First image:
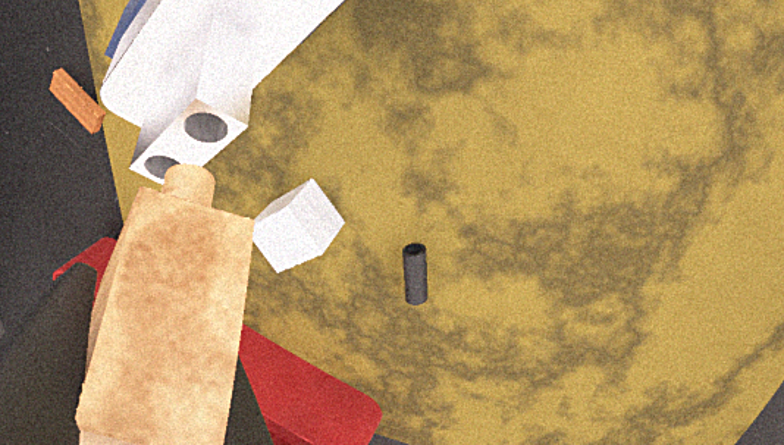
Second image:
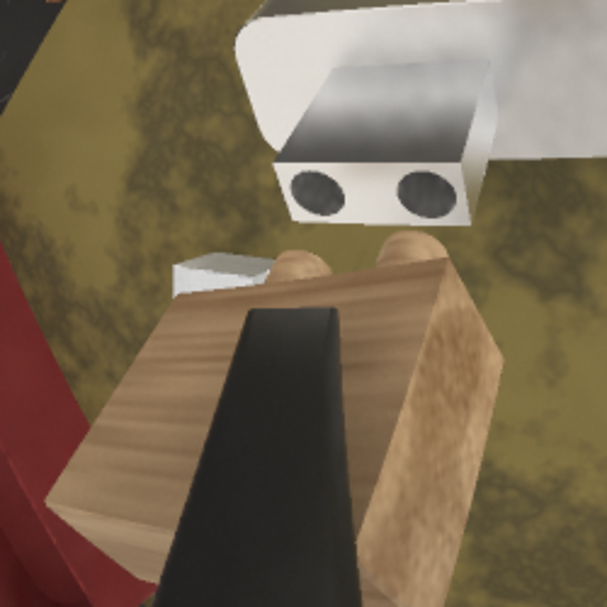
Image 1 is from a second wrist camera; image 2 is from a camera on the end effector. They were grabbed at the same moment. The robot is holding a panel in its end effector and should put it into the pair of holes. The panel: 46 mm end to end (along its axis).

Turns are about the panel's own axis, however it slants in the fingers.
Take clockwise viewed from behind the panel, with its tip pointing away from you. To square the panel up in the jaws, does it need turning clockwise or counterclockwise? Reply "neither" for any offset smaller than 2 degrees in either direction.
Clockwise
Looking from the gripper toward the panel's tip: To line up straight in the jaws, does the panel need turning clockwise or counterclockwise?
Clockwise
